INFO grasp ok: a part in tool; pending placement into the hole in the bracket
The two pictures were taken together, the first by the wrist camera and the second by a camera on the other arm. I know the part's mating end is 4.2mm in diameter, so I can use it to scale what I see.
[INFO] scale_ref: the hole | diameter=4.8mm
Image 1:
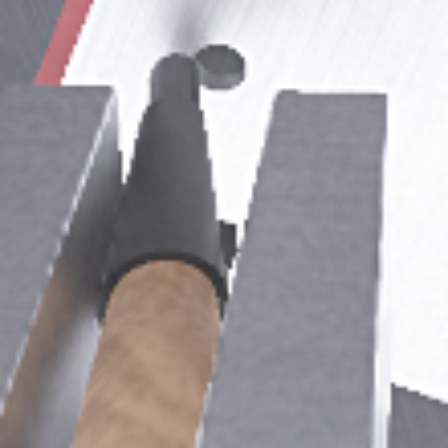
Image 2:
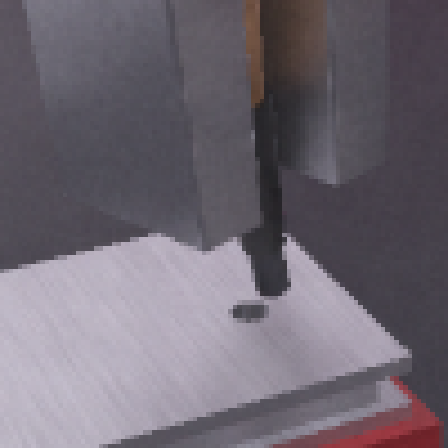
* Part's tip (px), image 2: (273, 287)
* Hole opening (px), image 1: (219, 68)
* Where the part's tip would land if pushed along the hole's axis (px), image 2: (275, 303)
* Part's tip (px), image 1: (175, 73)
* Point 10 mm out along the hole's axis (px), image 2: (243, 235)

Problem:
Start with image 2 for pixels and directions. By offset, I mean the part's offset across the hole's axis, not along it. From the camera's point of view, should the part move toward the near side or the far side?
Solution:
Toward the near side.

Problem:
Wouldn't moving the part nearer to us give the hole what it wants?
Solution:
Yes

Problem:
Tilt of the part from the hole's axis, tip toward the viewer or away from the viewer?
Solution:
Away

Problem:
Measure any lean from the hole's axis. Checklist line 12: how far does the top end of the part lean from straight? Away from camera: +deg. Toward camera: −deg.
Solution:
-7.0°
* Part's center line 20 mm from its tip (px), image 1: (166, 247)
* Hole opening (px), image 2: (250, 311)
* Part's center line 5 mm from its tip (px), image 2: (265, 253)
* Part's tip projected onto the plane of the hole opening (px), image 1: (180, 58)
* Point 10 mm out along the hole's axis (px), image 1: (196, 148)
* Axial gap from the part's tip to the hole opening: 2.1 mm
